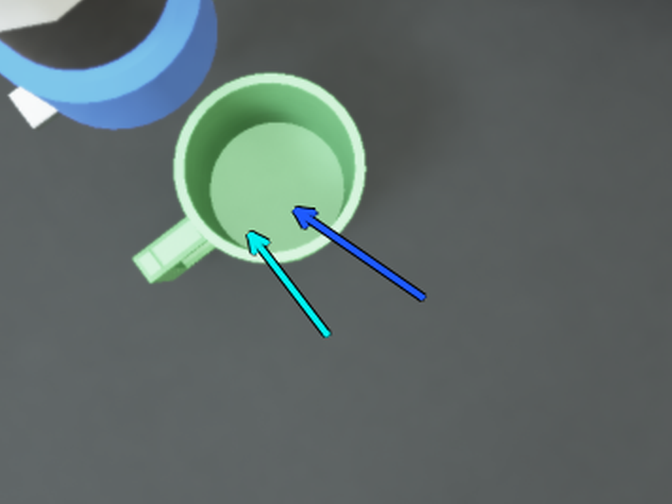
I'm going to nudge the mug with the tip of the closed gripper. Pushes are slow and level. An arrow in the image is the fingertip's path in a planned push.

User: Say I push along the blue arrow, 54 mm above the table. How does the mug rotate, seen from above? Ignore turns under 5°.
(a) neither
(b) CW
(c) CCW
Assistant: a
